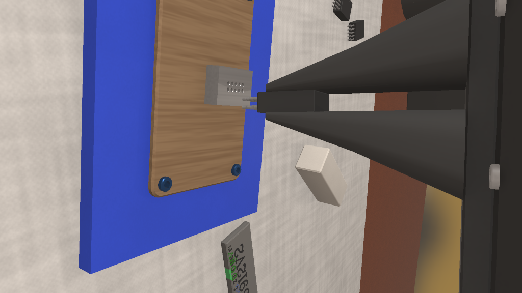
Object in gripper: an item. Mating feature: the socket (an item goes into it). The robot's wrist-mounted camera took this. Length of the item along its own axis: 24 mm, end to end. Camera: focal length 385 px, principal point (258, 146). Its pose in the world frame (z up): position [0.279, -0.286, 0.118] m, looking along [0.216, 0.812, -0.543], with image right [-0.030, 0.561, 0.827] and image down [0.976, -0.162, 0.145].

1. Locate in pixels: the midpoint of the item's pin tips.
(250, 104)
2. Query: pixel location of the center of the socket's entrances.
(235, 87)
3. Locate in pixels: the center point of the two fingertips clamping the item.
(274, 103)
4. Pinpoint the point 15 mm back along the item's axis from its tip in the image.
(294, 103)
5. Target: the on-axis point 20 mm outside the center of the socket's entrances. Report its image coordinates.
(275, 90)
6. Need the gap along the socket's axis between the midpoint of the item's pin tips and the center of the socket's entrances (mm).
31
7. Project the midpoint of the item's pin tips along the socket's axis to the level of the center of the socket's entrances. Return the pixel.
(181, 96)
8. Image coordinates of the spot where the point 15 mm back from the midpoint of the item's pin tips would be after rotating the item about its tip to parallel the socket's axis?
(291, 108)
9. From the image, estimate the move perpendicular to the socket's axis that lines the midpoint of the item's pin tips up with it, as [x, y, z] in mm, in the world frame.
[-2.3, 32.2, 0.0]
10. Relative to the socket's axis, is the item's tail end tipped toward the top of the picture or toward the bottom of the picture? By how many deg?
6.3 deg up
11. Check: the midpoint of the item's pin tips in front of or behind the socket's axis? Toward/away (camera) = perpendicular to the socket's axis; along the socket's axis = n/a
In front
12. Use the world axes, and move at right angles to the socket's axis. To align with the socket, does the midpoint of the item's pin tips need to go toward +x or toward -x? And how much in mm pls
2 mm -x
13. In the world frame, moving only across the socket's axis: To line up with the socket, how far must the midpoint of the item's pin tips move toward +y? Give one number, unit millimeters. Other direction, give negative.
+32
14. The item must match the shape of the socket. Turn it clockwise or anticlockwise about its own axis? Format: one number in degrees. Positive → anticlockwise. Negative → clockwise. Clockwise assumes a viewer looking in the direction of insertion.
+2.4
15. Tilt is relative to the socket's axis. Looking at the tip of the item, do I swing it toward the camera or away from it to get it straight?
Away
